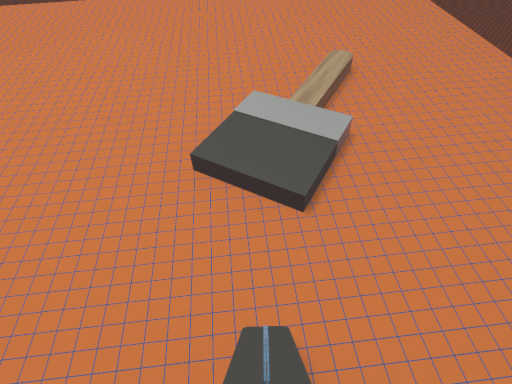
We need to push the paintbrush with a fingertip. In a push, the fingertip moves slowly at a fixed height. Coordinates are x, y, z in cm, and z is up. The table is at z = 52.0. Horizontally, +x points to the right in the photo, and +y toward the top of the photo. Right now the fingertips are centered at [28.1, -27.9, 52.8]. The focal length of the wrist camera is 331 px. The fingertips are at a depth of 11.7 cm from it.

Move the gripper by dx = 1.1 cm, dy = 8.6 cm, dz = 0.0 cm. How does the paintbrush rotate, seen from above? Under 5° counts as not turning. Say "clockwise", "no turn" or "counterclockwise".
no turn

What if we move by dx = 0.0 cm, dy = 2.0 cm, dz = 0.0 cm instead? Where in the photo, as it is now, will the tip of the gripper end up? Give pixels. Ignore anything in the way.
[264, 278]

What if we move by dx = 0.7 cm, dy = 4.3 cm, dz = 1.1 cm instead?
[280, 216]

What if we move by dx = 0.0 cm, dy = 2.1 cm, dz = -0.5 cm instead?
[264, 282]
